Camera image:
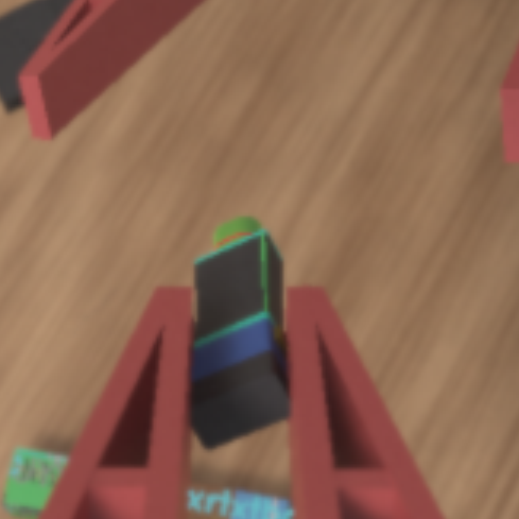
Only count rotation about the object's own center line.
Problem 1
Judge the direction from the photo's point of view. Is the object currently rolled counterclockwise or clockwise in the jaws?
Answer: Counterclockwise

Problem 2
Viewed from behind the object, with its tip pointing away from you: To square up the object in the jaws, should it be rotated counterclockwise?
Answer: No

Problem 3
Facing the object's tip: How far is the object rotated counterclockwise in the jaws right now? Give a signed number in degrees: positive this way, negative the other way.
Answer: -26

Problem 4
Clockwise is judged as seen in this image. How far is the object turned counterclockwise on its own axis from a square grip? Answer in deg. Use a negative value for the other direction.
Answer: 26
